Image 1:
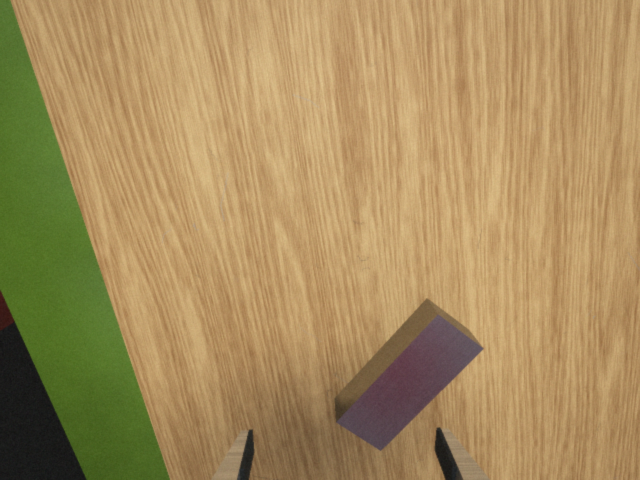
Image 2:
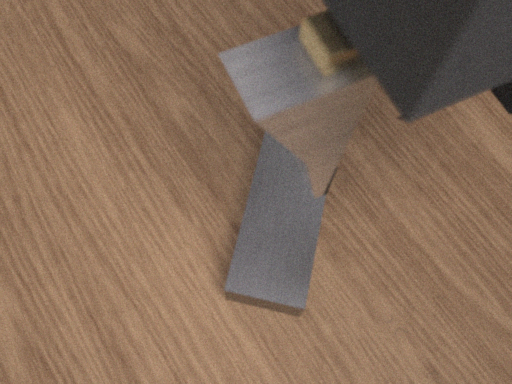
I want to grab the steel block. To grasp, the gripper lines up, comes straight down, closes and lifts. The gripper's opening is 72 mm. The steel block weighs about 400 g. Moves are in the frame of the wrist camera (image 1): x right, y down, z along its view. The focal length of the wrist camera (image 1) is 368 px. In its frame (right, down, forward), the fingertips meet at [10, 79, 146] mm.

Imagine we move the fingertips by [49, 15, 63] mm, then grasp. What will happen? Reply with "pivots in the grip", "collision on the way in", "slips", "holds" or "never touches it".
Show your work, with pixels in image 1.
Open fingertips: [359, 406] and [486, 404]
Their height above the table: 11 mm
Way in: a finger hits the steel block at [358, 424].
Answer: collision on the way in

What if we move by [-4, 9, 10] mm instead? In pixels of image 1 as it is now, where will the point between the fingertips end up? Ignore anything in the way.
[332, 448]

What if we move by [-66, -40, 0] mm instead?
[179, 338]
